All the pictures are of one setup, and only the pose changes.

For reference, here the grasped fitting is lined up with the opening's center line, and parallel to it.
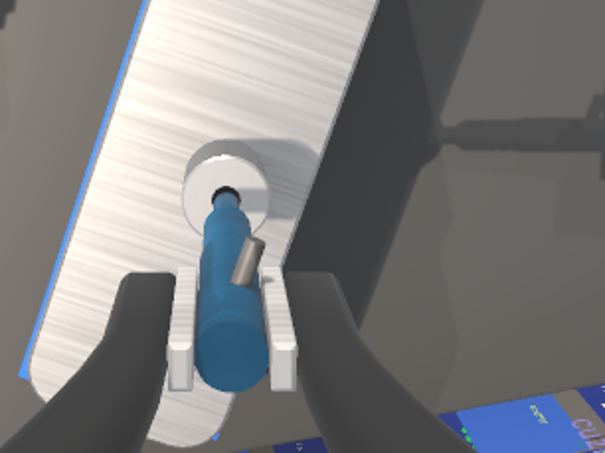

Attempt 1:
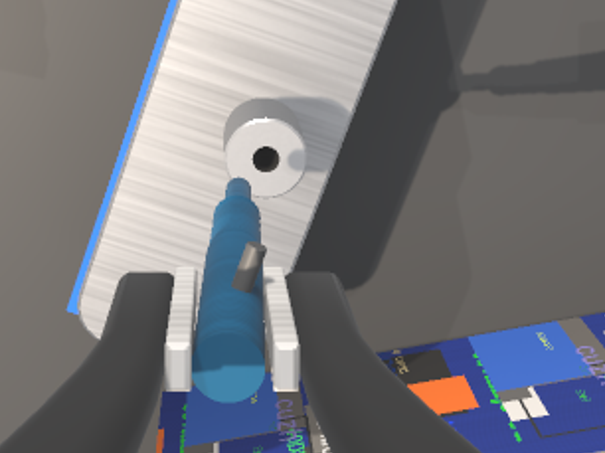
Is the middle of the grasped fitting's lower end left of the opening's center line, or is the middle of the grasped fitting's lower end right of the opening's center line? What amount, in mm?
4.6 mm left
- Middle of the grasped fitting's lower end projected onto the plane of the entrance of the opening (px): (236, 160)

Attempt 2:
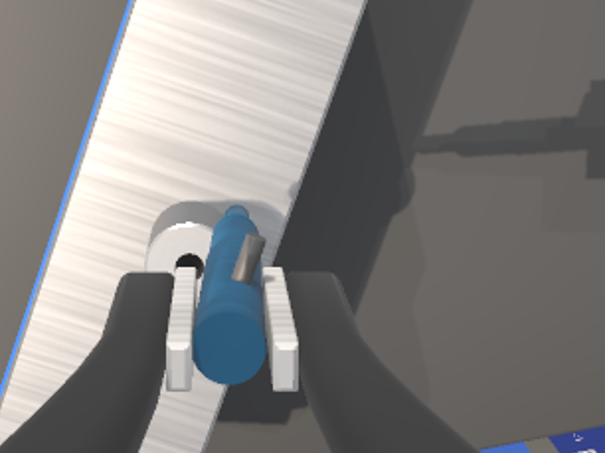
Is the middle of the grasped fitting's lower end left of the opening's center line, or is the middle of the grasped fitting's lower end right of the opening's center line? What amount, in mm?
7.0 mm right
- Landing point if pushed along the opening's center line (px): (236, 215)

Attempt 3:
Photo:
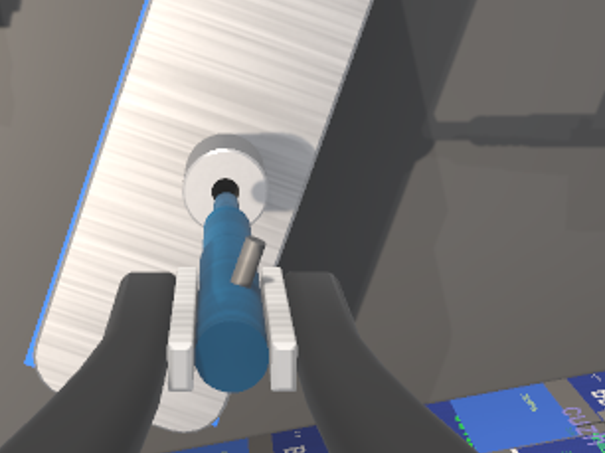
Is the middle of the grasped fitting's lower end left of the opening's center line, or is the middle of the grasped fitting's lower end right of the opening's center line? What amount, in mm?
0.0 mm
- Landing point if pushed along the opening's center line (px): (225, 191)

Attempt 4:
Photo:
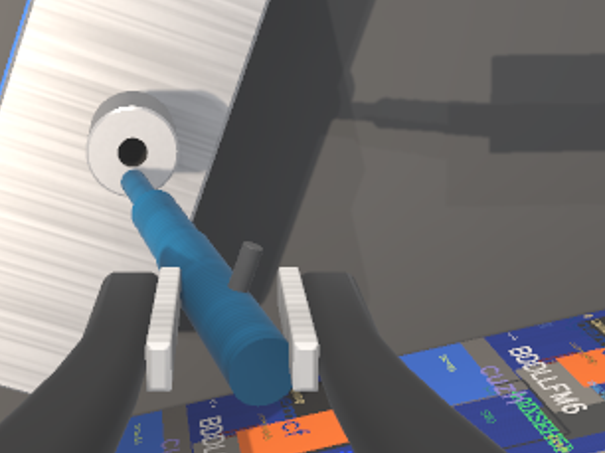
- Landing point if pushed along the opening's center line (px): (133, 179)

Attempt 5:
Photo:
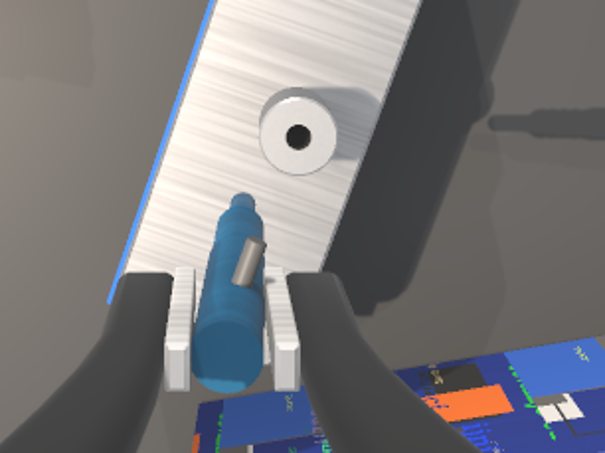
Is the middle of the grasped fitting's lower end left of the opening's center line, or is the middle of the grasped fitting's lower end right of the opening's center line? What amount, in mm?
8.6 mm left
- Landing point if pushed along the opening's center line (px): (246, 171)

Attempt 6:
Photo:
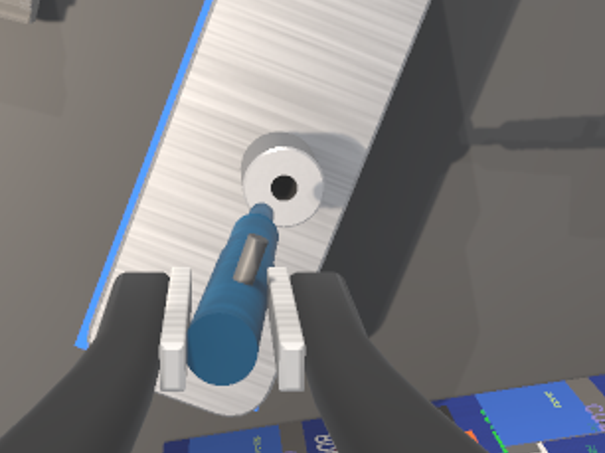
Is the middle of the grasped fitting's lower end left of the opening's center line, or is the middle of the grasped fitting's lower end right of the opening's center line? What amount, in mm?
4.3 mm left
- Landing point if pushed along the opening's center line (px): (257, 189)

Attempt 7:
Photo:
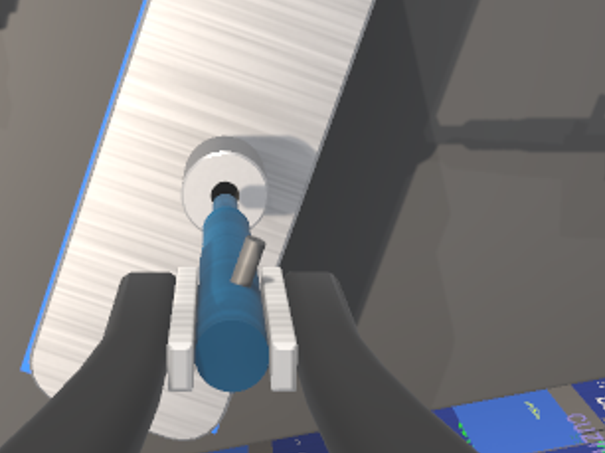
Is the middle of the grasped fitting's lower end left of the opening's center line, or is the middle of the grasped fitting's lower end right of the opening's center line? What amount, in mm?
0.0 mm
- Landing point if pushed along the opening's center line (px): (225, 197)
